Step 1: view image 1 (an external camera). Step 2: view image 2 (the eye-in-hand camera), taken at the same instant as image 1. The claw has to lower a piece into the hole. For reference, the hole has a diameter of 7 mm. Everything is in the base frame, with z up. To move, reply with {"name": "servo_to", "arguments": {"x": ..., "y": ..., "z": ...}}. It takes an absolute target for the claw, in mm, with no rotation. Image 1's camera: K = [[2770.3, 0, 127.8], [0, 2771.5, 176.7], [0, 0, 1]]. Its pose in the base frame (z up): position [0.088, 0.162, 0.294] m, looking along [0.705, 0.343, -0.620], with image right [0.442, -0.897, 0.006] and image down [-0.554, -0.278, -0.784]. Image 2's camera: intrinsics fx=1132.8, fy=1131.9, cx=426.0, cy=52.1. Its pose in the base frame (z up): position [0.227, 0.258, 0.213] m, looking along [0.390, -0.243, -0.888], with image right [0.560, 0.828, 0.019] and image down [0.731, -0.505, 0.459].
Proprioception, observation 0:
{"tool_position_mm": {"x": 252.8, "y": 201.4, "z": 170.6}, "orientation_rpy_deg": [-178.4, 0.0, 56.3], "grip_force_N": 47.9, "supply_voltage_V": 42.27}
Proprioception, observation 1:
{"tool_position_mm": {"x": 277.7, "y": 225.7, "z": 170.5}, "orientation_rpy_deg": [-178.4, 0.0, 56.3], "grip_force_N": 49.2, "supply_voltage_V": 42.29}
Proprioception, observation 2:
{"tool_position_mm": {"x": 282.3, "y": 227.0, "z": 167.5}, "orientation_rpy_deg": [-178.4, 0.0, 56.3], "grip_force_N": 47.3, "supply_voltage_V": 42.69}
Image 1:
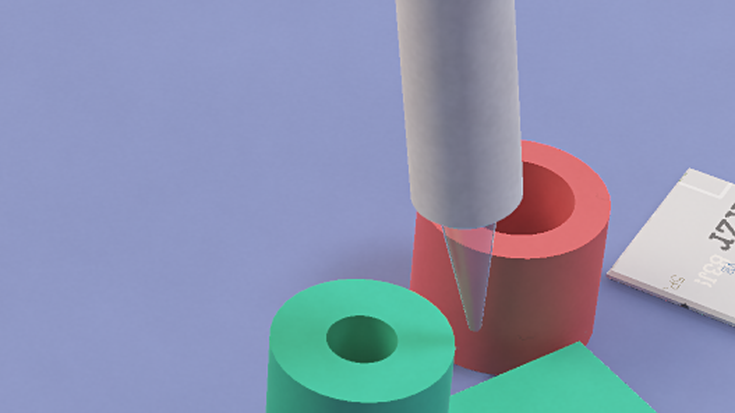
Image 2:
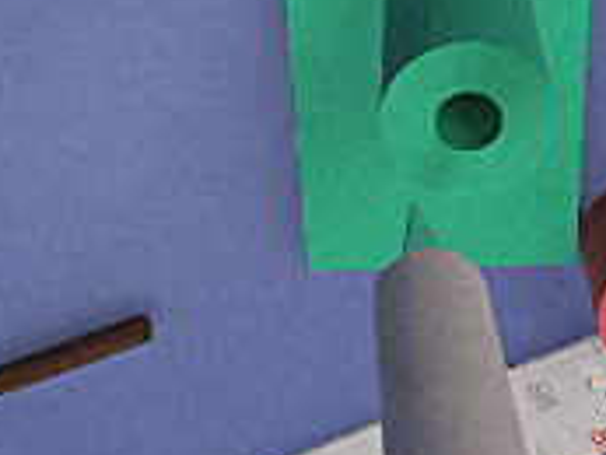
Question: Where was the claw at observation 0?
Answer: {"x": 252.8, "y": 201.4, "z": 170.6}

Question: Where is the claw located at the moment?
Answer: {"x": 282.3, "y": 227.0, "z": 167.5}

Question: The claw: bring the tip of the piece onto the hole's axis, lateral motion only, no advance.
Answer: {"name": "servo_to", "arguments": {"x": 277.6, "y": 236.8, "z": 167.5}}
